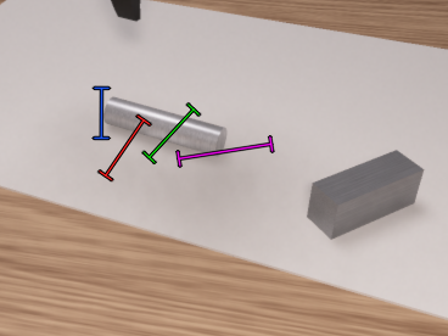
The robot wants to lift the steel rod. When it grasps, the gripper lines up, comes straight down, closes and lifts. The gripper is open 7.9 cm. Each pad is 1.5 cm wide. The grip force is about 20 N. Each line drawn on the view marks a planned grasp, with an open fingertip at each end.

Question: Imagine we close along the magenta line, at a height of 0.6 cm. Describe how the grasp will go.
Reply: A finger catches its edge, and pushes it aside.
